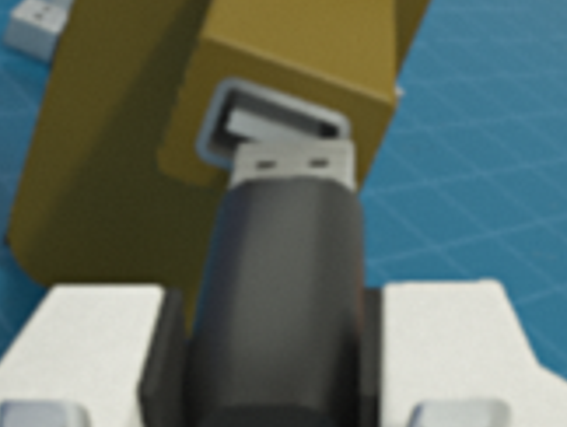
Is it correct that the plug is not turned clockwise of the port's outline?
Yes
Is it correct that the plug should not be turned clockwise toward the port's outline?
No
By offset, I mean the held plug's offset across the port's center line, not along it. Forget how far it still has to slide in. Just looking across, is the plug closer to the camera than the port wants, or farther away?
farther away
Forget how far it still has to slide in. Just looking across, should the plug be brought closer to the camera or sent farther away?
closer
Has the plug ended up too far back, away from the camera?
Yes
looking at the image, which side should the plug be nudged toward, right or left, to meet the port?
left
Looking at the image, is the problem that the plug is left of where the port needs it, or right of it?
It's right of it.
